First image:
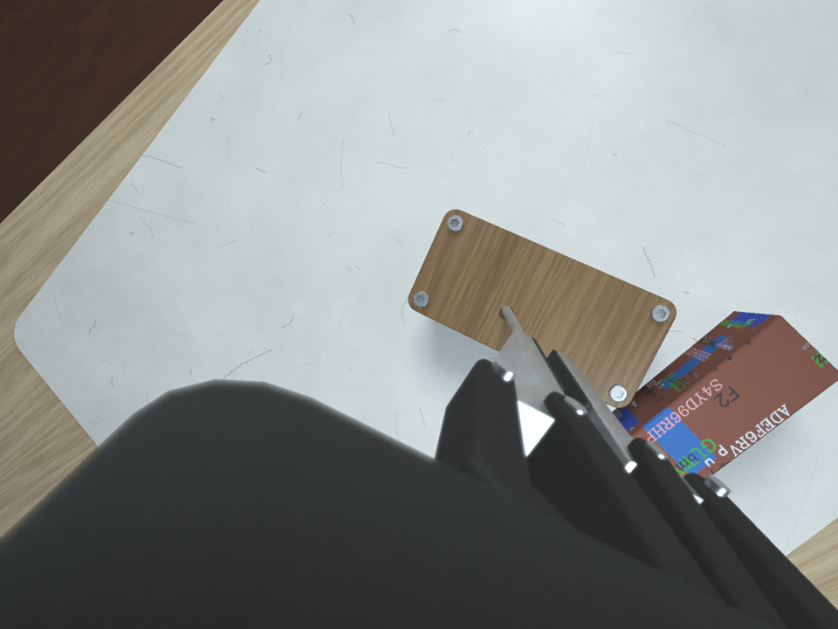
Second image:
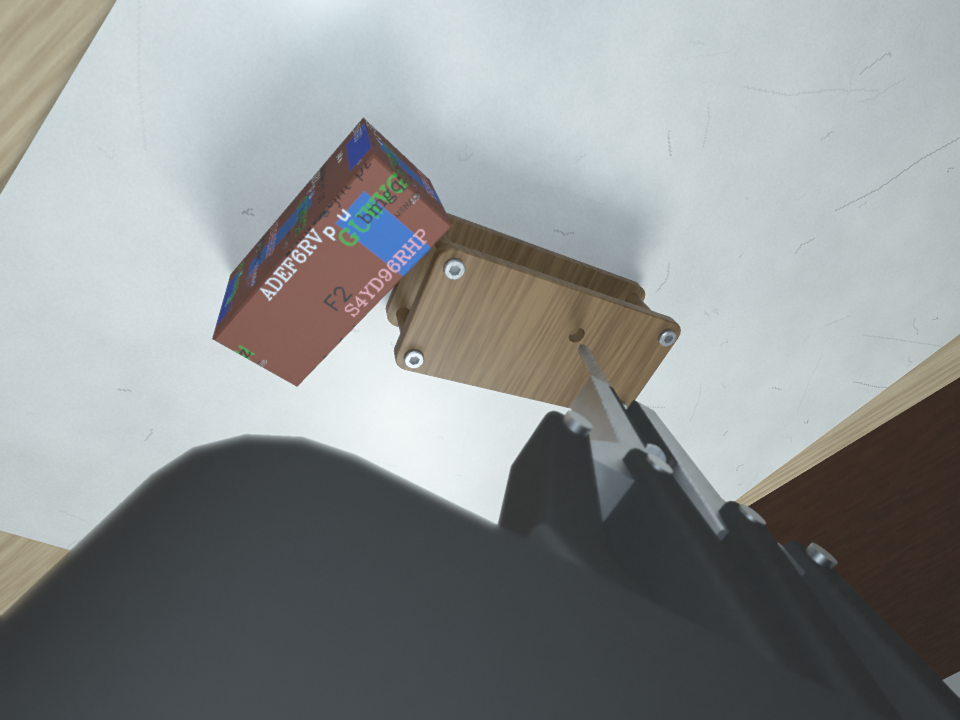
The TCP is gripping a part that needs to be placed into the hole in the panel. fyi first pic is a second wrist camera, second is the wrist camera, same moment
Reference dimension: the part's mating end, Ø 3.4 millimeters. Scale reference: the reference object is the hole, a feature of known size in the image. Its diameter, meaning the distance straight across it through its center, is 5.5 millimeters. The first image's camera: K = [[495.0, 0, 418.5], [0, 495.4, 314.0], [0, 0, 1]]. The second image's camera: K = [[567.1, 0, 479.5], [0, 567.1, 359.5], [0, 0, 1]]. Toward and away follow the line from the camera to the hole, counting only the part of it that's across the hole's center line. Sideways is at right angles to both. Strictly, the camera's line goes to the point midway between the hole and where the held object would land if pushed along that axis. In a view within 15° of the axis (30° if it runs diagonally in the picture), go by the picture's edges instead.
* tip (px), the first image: [503, 305]
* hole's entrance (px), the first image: [506, 313]
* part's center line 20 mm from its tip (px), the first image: [513, 323]
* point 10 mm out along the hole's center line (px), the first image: [505, 314]
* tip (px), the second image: [580, 344]
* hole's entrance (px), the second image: [576, 335]
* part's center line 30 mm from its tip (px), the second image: [598, 377]
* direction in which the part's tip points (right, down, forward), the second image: [0.00, -0.32, 0.95]
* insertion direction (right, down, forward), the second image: [-0.23, -0.56, 0.80]
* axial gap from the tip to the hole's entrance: 2 mm
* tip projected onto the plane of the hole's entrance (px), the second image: [578, 342]
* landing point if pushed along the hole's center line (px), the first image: [504, 305]

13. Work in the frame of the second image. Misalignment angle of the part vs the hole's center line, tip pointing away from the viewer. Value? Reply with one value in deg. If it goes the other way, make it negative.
21

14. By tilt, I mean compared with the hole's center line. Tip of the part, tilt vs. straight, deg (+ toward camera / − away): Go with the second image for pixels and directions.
-21°

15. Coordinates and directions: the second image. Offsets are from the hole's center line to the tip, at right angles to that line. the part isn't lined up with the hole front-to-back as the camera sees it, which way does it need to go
forward, toward the camera

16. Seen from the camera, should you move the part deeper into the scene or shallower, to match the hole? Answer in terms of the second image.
Shallower

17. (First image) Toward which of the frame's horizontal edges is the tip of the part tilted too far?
Toward the top edge

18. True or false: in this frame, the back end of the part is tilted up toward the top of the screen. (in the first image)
False

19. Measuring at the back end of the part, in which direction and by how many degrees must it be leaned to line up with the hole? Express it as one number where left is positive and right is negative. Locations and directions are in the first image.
+13°

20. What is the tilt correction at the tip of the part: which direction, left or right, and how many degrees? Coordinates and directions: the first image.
Right, 13°
